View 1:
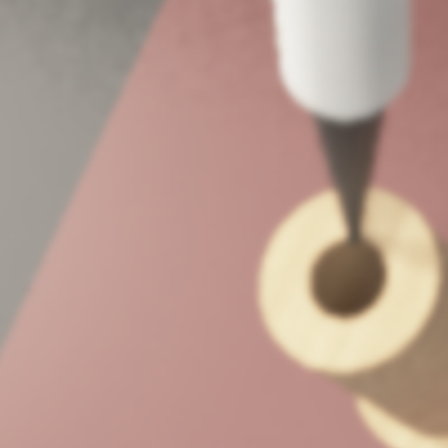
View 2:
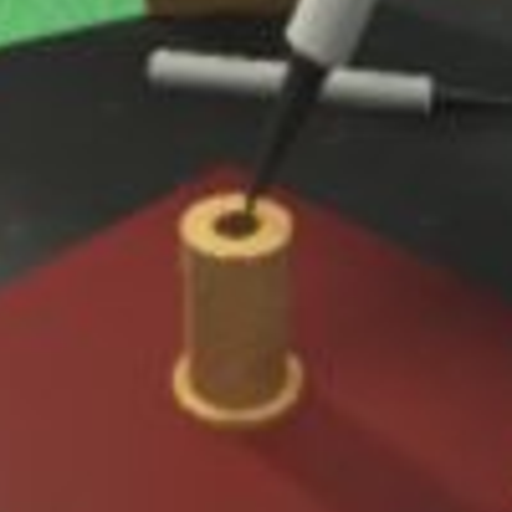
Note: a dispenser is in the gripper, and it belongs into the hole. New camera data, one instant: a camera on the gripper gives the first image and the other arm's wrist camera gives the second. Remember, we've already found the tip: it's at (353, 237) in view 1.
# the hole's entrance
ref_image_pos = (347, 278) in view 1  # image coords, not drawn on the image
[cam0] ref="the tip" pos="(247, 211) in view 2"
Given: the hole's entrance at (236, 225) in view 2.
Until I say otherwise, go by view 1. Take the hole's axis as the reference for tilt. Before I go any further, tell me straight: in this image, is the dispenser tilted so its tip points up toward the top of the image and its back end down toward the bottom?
No
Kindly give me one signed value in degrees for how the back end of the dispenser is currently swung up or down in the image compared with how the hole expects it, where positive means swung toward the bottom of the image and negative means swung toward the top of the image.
-8.1°
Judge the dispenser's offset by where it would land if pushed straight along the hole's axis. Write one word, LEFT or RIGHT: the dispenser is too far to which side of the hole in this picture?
RIGHT
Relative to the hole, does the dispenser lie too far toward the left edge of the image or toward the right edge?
It lies too far toward the right edge.
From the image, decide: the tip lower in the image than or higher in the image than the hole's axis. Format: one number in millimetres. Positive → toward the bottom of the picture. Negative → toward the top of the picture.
-3.3
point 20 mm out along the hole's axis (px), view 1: (253, 202)
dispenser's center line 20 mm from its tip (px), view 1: (348, 114)
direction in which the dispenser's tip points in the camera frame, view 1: [0.00, 0.30, 0.95]
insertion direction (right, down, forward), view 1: [0.33, 0.16, 0.93]
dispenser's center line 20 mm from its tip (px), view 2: (298, 92)
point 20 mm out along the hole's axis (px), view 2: (235, 100)
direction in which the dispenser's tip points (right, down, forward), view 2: [-0.35, 0.84, 0.41]
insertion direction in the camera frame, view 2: [0.00, 0.88, 0.48]
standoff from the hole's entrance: 0.4 mm
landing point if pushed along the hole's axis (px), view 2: (247, 213)
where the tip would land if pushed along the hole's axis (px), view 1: (355, 238)
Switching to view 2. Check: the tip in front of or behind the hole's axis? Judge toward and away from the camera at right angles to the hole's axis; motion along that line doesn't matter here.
behind
